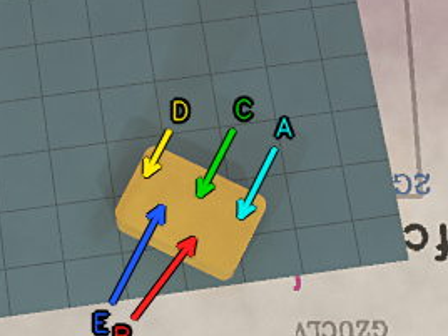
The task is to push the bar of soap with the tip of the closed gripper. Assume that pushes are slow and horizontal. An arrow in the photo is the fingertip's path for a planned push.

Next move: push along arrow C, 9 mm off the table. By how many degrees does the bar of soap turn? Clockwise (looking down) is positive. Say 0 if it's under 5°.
0
